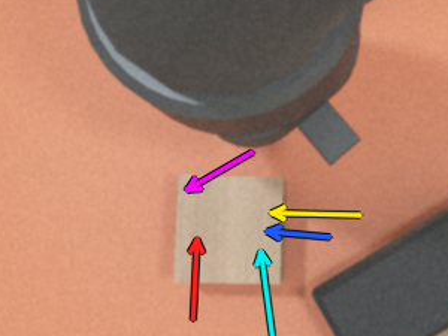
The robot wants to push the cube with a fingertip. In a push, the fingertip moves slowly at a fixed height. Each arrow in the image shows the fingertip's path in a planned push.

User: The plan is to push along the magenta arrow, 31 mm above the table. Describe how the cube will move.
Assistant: It slides, and turns counterclockwise by about 25° (seen from above).
